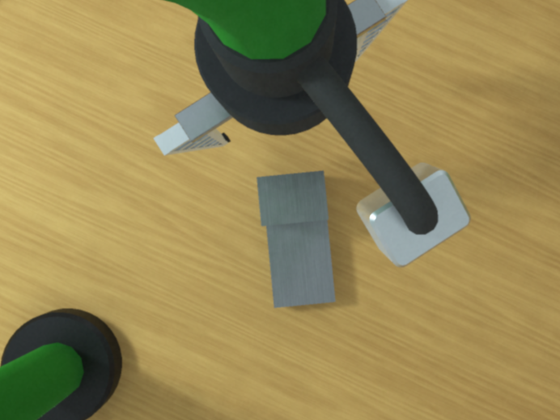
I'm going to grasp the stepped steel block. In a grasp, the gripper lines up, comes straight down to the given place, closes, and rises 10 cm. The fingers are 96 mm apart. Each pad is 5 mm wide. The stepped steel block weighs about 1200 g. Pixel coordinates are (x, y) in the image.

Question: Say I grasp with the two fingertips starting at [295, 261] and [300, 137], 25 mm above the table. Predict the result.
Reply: It's held firmly, and lifts cleanly.
